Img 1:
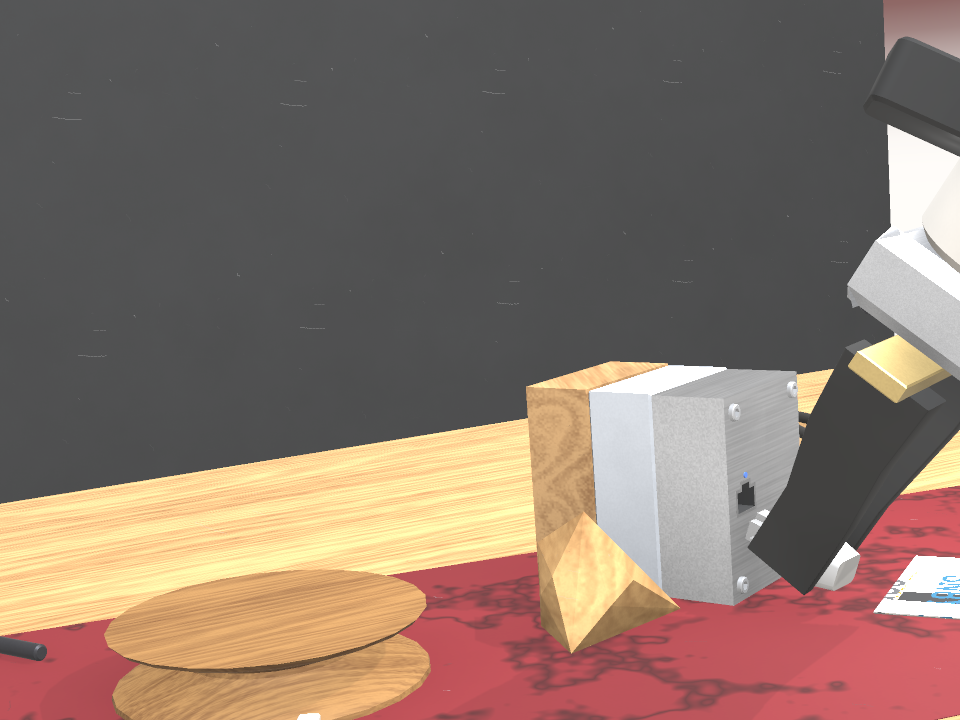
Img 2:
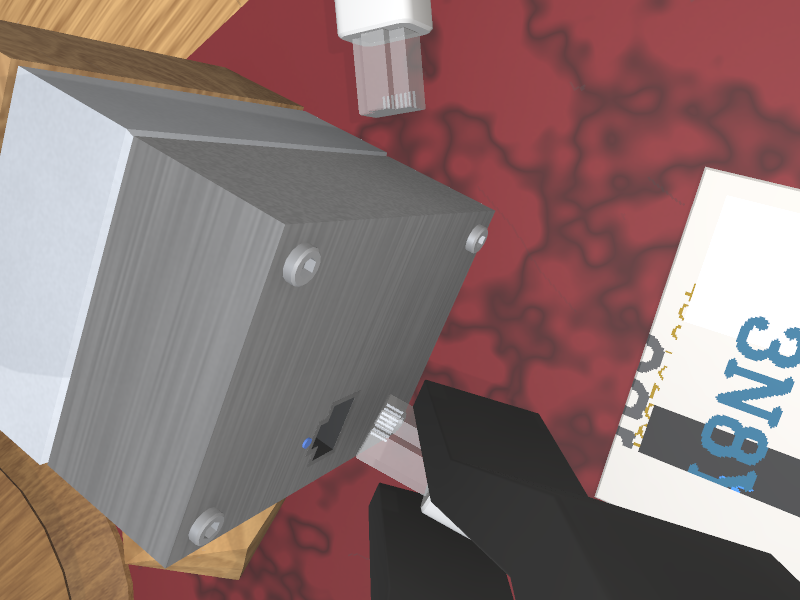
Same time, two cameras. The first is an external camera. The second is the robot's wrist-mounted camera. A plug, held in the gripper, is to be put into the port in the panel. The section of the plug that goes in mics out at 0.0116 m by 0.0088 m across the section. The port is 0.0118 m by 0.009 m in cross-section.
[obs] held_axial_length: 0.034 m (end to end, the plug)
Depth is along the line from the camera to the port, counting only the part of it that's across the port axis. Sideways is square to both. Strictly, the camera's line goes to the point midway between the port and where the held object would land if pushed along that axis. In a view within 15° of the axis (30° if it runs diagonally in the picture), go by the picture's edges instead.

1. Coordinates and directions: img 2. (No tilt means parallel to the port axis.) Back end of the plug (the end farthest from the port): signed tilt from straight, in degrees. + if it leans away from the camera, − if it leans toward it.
20°
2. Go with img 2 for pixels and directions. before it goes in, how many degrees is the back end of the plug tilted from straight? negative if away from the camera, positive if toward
-20°
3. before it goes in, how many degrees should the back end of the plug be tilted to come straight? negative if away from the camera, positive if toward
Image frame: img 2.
+20°
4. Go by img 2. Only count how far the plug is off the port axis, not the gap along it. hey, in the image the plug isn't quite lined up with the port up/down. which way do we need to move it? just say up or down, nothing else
down
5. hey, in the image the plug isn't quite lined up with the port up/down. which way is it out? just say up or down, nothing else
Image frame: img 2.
up
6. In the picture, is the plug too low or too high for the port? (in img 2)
It's too high in the picture.
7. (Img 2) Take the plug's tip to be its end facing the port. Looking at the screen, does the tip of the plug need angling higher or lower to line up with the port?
Higher
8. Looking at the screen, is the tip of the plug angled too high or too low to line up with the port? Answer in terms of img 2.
Too low
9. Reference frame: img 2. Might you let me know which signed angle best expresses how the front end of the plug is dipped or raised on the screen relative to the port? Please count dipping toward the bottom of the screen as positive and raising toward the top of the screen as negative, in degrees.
+5°
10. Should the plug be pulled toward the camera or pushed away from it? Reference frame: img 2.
pulled
